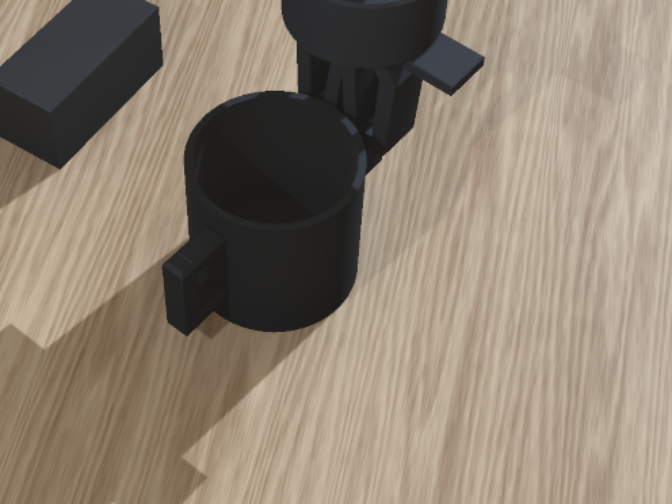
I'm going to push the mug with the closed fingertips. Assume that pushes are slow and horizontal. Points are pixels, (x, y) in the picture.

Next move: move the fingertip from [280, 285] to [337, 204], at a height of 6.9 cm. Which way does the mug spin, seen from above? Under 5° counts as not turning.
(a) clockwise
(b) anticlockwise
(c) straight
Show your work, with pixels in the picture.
In the picture, it goes mostly up.
The center of mass is at [266, 228]. Projected to the push's height, it's at [266, 178].
The push's line passes right of the center of mass.
Pushing up, right of the center of mass, turns it counterclockwise.
Answer: b
